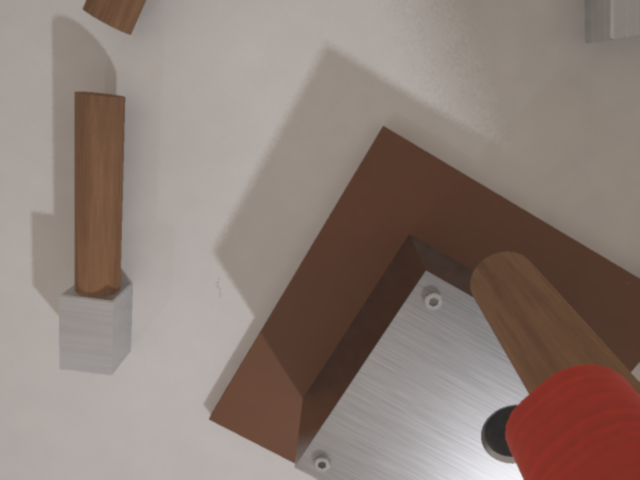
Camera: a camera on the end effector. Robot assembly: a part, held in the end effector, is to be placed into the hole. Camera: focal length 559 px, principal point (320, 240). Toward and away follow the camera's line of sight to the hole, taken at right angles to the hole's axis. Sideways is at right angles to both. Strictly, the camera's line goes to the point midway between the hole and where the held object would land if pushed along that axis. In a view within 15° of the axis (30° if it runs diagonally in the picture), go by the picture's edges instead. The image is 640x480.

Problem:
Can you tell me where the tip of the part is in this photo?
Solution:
(503, 282)
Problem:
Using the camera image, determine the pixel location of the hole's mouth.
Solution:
(515, 434)
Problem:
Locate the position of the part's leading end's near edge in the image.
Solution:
(488, 256)
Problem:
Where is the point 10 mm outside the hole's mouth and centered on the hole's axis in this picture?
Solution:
(527, 459)
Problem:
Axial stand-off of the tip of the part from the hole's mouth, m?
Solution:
0.0220 m
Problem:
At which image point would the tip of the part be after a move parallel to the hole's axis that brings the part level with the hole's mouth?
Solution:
(477, 250)
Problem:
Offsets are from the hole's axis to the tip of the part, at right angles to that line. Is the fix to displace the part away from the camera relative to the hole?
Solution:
Yes
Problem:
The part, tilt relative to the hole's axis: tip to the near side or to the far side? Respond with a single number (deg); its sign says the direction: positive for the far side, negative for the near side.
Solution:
-5
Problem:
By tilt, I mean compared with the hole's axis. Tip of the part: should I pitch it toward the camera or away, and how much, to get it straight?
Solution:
Away, 5°
